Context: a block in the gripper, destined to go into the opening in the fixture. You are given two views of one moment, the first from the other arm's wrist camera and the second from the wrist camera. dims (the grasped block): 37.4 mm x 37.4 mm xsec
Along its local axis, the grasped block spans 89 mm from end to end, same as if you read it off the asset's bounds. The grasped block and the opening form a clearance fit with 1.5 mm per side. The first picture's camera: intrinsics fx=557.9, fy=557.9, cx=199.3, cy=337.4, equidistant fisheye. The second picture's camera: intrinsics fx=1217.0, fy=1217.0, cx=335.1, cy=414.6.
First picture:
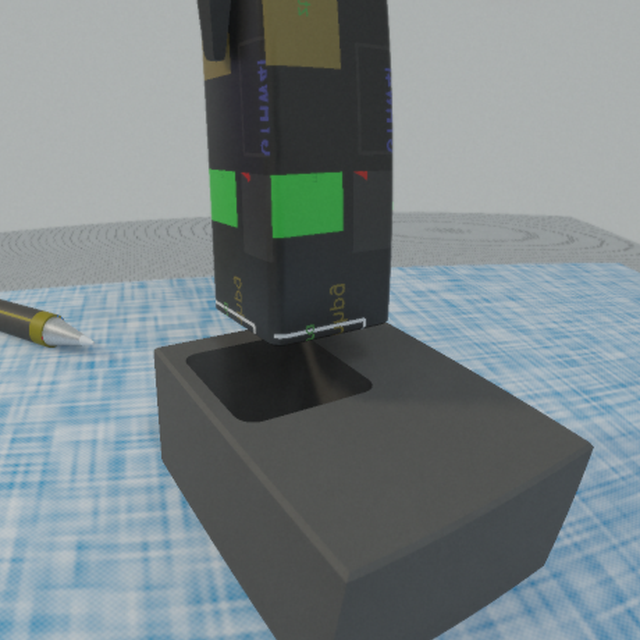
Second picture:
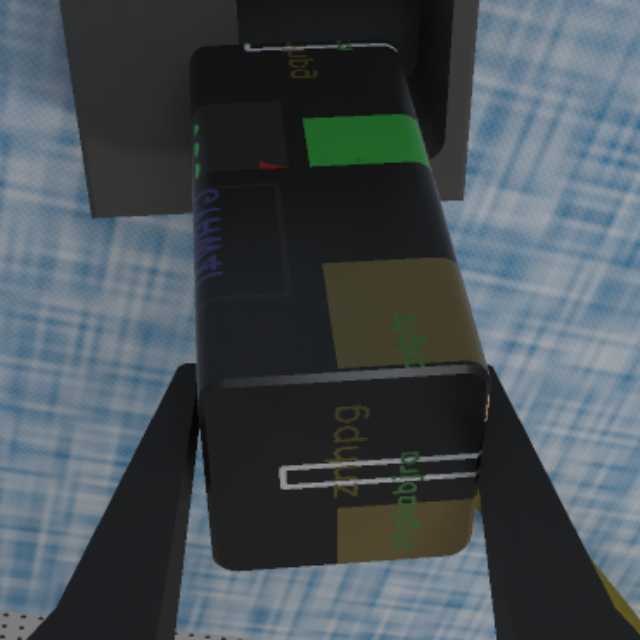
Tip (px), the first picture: (299,315)
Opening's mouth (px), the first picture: (276,371)
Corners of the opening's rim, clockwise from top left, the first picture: (180,356), (300,331), (380,387), (243,426)
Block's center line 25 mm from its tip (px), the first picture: (299,226)
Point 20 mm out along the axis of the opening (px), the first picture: (278,303)
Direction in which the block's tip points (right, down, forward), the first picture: [0.06, 0.93, 0.36]
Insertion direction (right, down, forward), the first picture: [0.03, 0.91, 0.41]
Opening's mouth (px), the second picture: (345,71)
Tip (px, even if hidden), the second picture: (295,133)
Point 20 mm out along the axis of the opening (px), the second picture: (357,119)
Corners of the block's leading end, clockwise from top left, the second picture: (192,48), (394,40), (387,209), (206,218)
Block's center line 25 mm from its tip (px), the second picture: (306,209)
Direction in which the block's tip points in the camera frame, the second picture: [-0.10, -0.69, 0.72]
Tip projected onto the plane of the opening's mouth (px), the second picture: (291,103)
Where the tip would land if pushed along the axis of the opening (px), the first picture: (297,355)
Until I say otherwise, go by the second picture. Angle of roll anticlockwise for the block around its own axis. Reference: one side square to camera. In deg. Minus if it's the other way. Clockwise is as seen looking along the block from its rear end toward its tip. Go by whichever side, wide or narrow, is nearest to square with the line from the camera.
-6.2
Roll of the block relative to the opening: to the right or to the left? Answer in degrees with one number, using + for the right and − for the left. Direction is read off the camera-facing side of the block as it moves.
0.0
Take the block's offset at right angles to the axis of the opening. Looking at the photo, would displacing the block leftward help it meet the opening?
No
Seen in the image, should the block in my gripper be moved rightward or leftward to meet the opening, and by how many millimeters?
Rightward, 11.5 mm
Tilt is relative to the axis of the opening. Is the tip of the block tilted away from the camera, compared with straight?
No
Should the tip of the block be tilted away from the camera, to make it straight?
Yes
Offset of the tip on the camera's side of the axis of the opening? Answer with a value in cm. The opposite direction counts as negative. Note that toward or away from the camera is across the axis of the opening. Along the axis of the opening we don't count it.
-0.42
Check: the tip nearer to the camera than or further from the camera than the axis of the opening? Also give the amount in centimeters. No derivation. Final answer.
0.42 cm further
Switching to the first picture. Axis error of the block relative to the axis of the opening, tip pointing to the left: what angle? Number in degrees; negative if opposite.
-2.1
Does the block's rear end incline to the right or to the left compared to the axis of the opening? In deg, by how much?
2.1° left
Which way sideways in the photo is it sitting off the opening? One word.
right
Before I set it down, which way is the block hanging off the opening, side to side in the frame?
Right
